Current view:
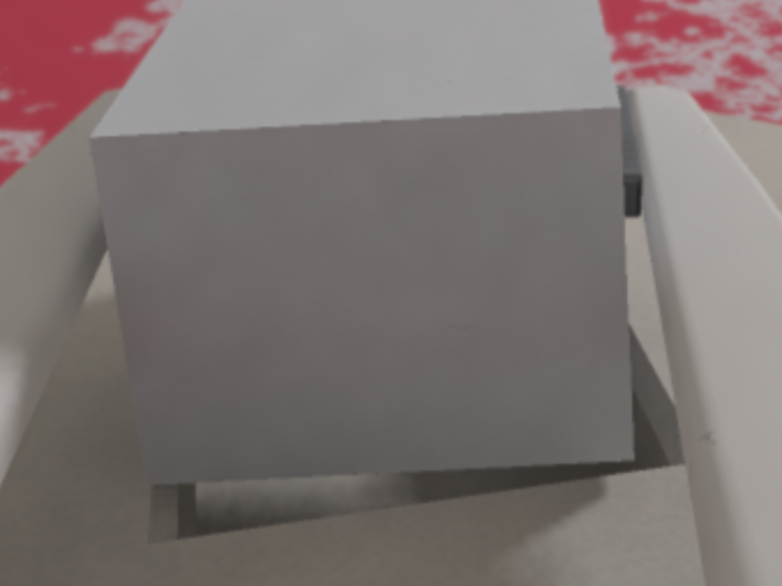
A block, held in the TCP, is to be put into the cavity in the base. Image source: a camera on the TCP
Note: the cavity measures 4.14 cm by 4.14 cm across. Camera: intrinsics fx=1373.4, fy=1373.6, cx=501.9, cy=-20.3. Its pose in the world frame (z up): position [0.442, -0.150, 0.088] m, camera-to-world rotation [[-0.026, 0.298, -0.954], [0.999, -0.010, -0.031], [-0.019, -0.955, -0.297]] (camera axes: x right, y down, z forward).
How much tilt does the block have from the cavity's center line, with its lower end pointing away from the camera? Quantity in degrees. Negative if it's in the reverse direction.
0
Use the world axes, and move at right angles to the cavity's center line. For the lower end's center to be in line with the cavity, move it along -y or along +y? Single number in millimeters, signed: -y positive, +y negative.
0.6
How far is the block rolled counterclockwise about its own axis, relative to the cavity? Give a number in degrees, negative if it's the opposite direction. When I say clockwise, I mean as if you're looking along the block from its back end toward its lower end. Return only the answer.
-12
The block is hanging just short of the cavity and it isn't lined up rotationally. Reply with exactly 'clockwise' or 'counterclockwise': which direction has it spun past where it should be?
clockwise
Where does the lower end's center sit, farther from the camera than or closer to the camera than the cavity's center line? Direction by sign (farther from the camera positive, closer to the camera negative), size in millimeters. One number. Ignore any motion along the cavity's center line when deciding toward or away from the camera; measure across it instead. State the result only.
0.0
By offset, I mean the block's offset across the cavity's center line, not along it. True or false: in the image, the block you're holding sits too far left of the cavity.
False
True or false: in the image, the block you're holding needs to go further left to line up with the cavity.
True
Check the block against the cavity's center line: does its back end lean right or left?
left
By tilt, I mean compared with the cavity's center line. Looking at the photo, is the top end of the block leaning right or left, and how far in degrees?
Left, 3°
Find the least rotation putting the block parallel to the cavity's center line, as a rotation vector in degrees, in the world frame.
[-2, -1, 0]
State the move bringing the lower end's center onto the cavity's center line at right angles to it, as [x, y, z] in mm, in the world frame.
[0.1, -0.6, 0.0]
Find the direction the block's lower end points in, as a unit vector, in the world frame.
[-0.01, 0.04, -1.00]
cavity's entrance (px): (400,349)
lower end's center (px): (406,338)
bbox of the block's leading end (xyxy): [147, 227, 634, 485]
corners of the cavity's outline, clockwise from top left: (183,269), (558,227), (674,450), (174,523)
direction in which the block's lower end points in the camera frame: [0.06, 0.95, 0.30]
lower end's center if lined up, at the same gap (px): (399,338)
